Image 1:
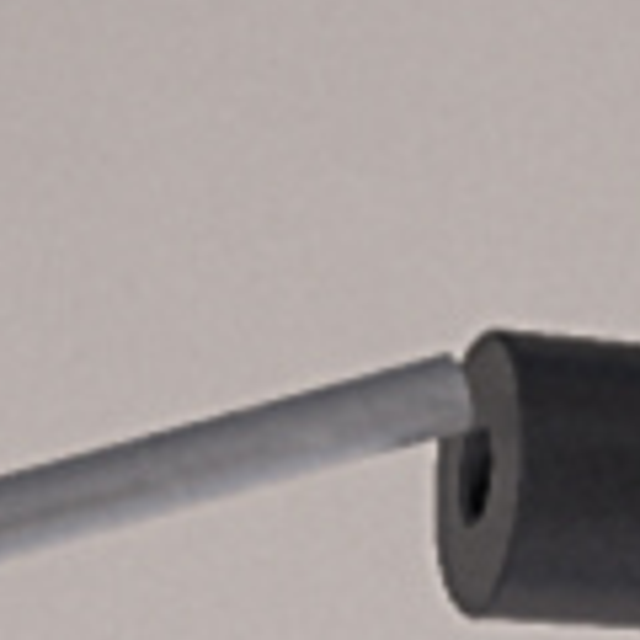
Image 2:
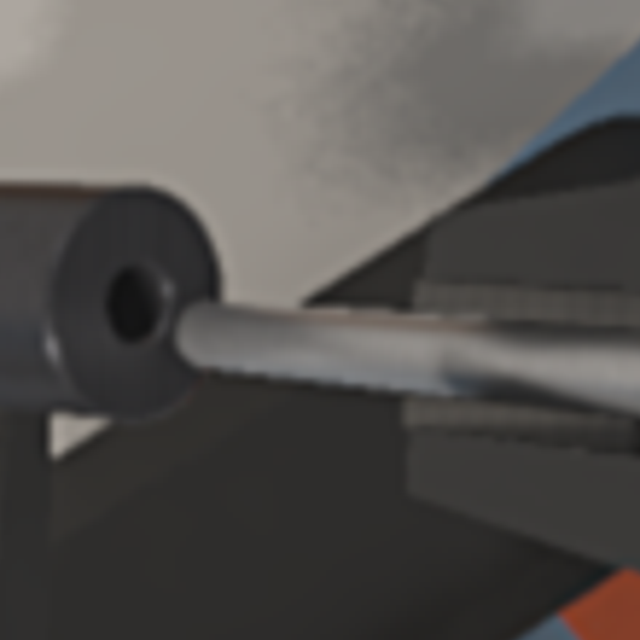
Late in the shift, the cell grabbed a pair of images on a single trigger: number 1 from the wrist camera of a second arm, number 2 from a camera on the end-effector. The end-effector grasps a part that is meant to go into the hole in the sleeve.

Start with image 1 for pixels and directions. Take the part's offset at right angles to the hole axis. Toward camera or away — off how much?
2.0 mm toward the camera.

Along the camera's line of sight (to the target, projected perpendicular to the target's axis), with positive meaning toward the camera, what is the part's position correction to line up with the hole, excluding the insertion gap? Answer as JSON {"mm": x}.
{"mm": -2.0}

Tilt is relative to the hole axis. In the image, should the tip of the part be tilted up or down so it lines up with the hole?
down

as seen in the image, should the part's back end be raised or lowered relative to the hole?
it should be raised.

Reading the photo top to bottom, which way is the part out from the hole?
Toward the top
